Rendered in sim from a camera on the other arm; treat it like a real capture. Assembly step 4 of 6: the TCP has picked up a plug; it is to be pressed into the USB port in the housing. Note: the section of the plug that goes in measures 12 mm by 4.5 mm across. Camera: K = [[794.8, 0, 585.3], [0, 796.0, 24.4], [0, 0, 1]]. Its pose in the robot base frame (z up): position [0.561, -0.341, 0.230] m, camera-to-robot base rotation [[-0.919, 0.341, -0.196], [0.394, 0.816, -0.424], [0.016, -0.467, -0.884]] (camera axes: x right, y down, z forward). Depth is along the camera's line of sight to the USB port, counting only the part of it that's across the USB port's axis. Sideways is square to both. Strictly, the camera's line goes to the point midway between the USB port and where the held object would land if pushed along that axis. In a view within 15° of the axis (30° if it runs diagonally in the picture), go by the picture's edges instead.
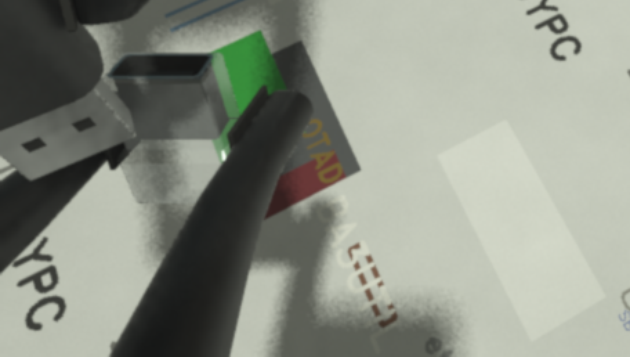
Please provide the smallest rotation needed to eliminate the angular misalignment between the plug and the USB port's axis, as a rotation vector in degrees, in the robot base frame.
[17, -8, 0]

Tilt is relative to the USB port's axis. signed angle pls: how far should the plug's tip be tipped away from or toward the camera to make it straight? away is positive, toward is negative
-15.2°

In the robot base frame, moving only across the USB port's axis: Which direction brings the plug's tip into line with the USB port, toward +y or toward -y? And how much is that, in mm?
18.9 mm -y

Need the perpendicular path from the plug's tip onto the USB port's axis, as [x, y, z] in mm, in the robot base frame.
[-6.1, -18.9, -11.3]

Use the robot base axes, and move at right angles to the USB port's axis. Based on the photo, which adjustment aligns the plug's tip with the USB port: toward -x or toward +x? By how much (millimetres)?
6.1 mm -x

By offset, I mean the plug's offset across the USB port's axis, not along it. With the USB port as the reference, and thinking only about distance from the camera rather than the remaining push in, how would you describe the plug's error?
Closer to the camera than the target

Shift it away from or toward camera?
Away

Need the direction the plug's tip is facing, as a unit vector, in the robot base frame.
[0.05, 0.18, -0.98]

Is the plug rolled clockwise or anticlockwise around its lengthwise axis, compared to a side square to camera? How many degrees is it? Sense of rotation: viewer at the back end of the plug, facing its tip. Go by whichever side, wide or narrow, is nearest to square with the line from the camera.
21.9° clockwise

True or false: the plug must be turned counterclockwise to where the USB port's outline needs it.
False

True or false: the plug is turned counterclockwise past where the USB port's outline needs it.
True
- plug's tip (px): x=81, y=145
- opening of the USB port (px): x=161, y=65
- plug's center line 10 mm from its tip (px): x=36, y=99
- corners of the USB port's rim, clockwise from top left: x=126, y=55, x=211, y=55, x=197, y=76, x=109, y=76
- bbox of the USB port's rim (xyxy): [109, 55, 211, 76]
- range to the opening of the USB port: 13.3 cm
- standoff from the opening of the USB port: 4.6 mm
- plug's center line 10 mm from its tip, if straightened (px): x=51, y=77
